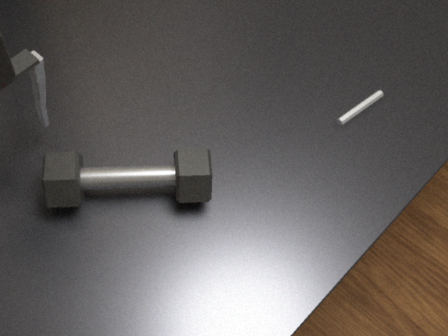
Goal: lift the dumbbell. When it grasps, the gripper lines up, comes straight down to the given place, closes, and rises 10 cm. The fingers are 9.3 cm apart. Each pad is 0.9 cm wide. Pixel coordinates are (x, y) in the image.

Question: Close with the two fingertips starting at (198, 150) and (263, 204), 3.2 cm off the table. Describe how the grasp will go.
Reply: A finger hits the dumbbell on the way in.
